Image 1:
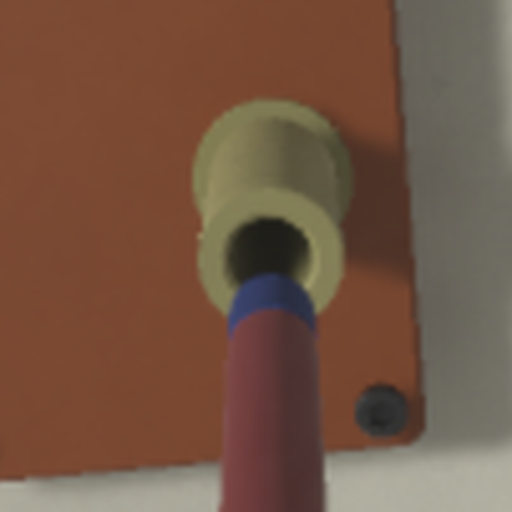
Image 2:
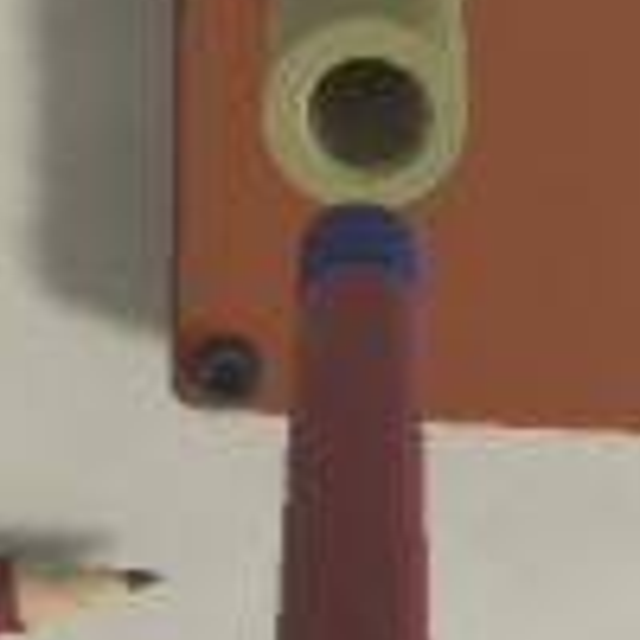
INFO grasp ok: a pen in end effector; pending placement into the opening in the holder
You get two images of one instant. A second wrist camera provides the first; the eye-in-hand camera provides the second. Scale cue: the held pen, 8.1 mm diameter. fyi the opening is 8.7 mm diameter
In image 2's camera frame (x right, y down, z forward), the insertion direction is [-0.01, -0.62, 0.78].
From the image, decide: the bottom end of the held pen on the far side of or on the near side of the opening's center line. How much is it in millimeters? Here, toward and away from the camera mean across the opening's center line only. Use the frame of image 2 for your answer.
0 mm
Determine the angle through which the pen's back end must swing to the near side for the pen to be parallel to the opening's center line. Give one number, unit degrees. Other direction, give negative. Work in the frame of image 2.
-2.6
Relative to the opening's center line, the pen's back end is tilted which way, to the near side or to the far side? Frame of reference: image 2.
Near side
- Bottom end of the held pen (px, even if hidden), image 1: (272, 312)
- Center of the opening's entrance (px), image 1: (270, 260)
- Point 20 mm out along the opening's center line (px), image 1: (269, 317)
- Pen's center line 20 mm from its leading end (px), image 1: (272, 390)
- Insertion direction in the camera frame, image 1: [-0.02, -0.43, 0.90]
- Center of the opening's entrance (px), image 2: (365, 117)
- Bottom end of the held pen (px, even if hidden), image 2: (358, 250)
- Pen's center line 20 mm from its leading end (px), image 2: (356, 389)
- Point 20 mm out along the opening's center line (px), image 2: (364, 244)
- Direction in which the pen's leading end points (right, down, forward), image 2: [-0.01, -0.59, 0.81]
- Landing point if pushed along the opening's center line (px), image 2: (360, 122)
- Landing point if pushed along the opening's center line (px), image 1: (273, 256)
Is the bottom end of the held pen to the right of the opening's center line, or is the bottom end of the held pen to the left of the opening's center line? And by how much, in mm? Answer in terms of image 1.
0 mm
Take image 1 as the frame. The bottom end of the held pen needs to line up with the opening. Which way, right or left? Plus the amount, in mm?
0 mm
